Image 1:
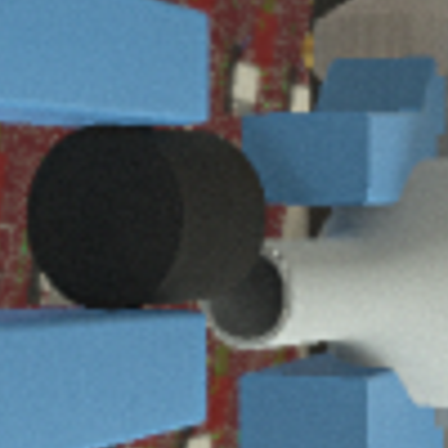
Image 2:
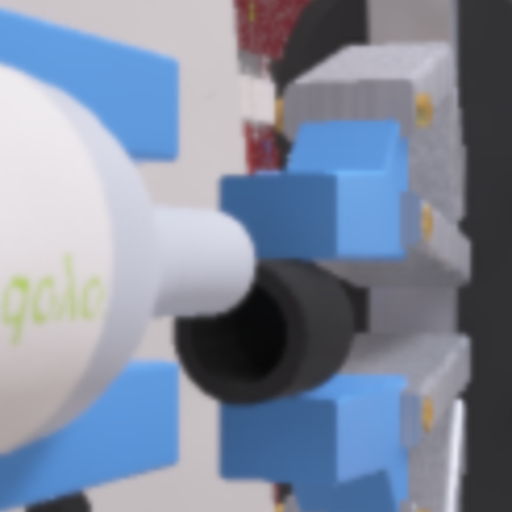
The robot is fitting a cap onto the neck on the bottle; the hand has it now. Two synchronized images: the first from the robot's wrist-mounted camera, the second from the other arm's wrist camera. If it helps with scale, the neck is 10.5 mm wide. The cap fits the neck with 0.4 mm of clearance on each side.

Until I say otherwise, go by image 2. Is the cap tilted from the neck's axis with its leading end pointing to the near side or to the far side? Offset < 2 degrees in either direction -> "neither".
neither
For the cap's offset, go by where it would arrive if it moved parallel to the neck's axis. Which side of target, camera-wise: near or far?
Far.
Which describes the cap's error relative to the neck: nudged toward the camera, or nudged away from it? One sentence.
It's nudged away from the camera.
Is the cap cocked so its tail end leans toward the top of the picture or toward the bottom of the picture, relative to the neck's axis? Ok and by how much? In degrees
up, 1 degree
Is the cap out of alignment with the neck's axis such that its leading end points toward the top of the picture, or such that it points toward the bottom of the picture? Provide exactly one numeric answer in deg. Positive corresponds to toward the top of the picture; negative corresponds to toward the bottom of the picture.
-1
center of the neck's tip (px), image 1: (245, 294)
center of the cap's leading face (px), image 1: (192, 215)
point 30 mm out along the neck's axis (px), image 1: (64, 305)
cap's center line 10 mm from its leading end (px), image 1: (133, 216)
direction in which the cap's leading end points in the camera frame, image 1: [0.54, -0.01, 0.84]
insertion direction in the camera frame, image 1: [0.55, 0.01, 0.83]
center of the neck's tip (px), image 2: (207, 262)
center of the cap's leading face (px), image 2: (238, 333)
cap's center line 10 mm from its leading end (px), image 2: (273, 328)
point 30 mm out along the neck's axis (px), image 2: (308, 263)
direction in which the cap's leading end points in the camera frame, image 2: [-0.46, 0.02, -0.89]
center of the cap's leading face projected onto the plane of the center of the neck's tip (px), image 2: (203, 336)
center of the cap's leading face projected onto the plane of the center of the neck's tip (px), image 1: (241, 216)
